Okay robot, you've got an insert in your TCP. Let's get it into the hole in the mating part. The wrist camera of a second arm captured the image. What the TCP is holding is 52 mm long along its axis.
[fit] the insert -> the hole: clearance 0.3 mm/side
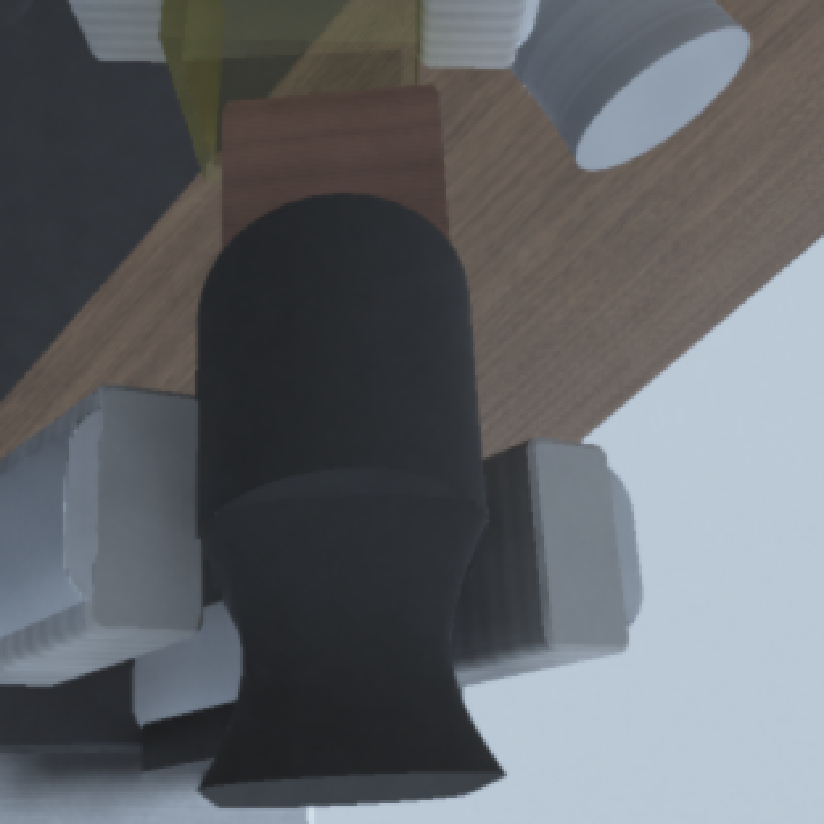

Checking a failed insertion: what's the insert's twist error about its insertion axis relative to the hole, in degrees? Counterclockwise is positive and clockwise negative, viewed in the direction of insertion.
-3°
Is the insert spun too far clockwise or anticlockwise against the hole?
clockwise
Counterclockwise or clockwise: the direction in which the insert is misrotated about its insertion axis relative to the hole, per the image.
clockwise
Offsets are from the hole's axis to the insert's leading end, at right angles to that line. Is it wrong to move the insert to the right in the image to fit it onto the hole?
Yes
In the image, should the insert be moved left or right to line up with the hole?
Left
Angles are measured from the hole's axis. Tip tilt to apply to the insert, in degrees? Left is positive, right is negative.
-4°
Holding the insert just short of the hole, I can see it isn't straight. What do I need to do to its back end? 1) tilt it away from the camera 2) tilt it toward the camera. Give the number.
1
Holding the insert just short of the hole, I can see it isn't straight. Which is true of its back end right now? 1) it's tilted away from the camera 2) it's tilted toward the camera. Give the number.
2
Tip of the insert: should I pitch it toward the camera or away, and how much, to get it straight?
Toward, 4°
